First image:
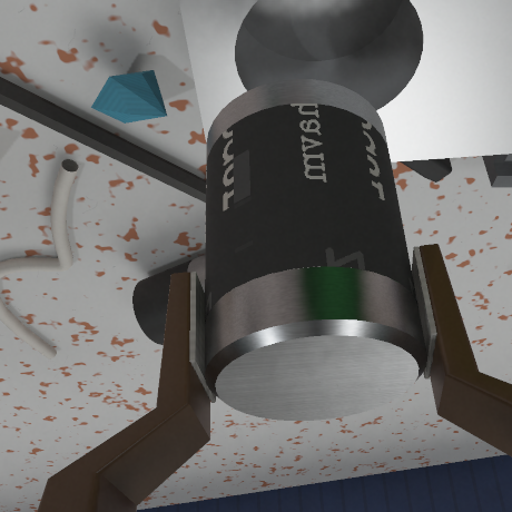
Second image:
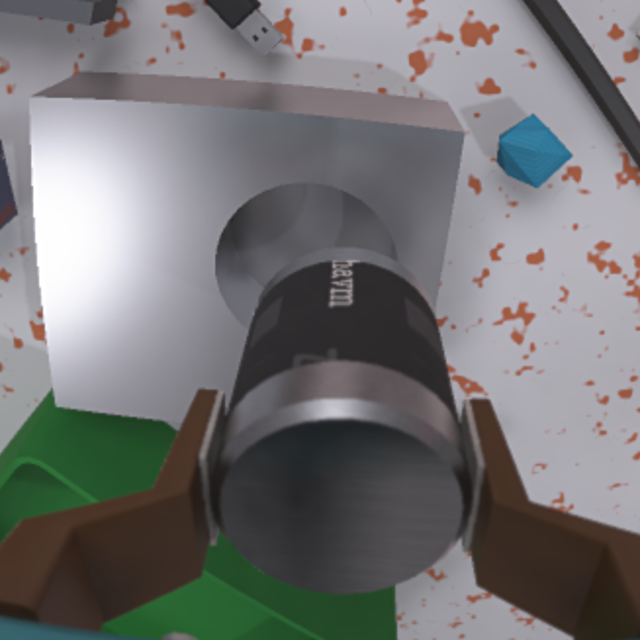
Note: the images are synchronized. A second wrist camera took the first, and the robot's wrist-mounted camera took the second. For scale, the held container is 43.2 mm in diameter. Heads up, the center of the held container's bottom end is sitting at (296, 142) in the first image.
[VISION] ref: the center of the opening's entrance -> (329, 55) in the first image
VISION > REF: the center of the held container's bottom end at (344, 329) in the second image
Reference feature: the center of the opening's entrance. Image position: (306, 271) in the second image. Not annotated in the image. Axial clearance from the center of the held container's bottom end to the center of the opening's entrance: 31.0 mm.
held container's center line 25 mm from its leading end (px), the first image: (303, 224)
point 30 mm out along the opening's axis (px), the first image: (341, 134)
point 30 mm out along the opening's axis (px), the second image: (297, 324)
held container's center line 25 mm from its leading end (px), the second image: (343, 386)
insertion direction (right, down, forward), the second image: [-0.03, -0.45, 0.89]
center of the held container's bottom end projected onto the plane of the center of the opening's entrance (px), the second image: (346, 273)
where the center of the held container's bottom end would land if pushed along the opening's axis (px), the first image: (287, 59)
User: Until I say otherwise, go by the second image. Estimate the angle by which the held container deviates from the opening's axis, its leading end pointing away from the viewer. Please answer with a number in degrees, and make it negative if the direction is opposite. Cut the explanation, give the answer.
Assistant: 1
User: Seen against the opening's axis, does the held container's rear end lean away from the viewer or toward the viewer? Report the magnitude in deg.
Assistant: toward, 1 degree
